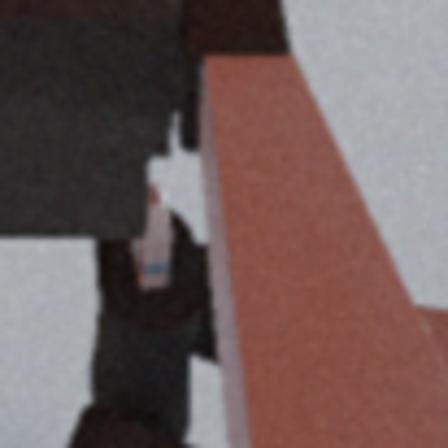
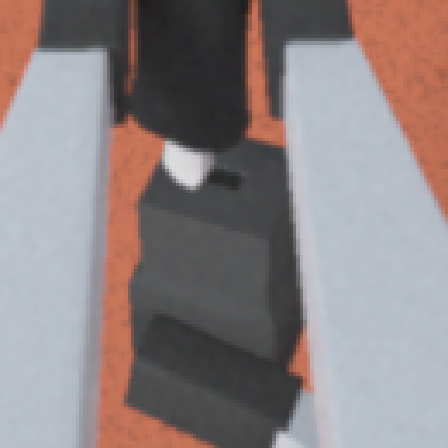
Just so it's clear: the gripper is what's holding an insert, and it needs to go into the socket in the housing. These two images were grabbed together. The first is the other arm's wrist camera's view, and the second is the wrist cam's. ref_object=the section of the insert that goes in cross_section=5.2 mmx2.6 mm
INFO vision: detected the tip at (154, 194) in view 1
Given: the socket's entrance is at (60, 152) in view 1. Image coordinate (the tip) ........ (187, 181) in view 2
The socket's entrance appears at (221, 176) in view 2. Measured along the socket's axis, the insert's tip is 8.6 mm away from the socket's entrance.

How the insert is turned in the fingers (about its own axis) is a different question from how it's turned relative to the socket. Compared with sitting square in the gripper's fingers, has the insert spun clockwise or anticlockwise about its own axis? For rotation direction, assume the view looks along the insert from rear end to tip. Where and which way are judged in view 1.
Clockwise

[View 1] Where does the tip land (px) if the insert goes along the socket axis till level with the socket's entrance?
(157, 143)

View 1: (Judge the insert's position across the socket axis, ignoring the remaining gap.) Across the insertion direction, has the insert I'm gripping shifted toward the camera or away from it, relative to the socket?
It has shifted away from the camera.

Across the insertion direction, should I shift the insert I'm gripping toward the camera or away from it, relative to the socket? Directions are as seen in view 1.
I should shift it toward the camera.

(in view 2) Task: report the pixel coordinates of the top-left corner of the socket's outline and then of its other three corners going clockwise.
(206, 162), (245, 173), (237, 189), (198, 178)

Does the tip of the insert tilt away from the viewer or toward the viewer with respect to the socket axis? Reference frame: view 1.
Away

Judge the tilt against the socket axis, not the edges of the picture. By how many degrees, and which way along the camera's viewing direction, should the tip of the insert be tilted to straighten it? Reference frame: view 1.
3° toward the camera

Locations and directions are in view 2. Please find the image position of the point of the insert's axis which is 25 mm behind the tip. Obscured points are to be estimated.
(191, 30)

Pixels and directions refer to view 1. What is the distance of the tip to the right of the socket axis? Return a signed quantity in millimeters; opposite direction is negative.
9.2

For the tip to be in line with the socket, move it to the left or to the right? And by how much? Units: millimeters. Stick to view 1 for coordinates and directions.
Left, 9.2 mm

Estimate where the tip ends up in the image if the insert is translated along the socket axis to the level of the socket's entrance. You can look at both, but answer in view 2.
(189, 228)

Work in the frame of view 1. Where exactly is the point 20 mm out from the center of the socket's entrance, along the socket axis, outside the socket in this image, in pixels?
(60, 265)

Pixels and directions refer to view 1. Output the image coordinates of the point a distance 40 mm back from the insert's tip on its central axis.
(138, 405)

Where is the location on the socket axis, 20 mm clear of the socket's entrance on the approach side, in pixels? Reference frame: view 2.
(219, 64)

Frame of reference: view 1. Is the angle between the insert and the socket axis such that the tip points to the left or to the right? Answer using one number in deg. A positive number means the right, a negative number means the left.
0
